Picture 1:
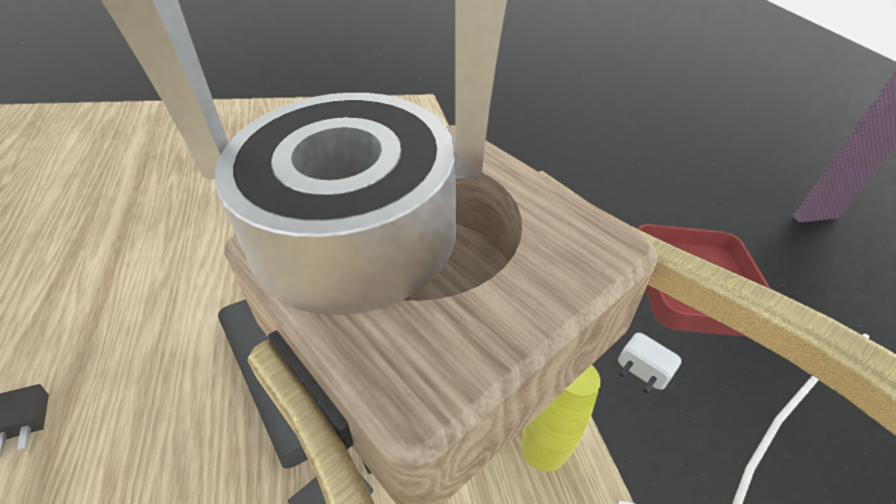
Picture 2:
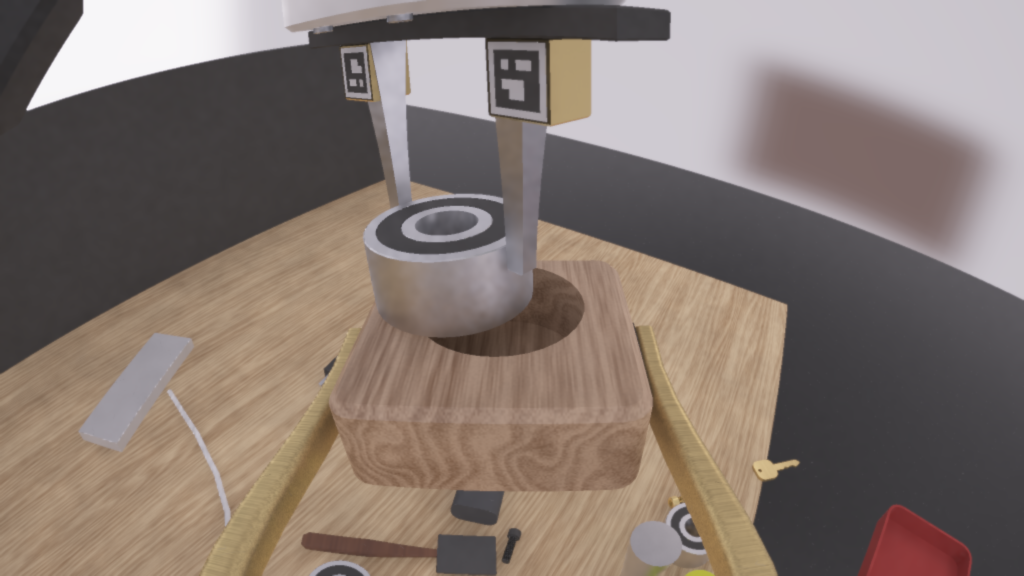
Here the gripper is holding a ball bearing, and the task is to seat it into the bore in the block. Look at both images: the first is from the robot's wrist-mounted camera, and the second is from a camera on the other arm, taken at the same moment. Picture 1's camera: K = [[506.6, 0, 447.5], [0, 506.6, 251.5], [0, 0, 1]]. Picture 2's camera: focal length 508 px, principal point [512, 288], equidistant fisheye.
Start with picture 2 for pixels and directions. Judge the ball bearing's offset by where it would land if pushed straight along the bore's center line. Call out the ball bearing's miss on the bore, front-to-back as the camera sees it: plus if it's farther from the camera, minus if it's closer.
+9 mm
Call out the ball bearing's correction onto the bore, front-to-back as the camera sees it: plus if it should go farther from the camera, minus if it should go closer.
-9 mm
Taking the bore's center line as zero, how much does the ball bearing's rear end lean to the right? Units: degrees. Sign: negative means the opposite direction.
0
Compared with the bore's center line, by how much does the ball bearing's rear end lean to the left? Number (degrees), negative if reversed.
0
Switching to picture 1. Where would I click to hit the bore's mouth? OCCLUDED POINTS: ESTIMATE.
[420, 220]
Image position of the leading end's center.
[354, 232]
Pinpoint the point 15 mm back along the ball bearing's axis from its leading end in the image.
[342, 178]
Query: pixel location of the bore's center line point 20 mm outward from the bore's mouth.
[415, 147]
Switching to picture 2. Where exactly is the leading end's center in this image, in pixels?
[454, 291]
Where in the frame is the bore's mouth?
[499, 304]
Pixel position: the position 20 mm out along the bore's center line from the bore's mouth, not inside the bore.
[496, 238]
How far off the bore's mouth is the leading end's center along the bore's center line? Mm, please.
0 mm
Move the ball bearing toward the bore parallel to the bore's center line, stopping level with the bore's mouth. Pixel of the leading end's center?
[454, 292]
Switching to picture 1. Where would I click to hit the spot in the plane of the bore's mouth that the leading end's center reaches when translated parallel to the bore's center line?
[354, 233]
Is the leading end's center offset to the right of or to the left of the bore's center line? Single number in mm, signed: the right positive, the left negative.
-15
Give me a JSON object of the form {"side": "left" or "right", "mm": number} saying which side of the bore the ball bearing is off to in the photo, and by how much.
{"side": "left", "mm": 15}
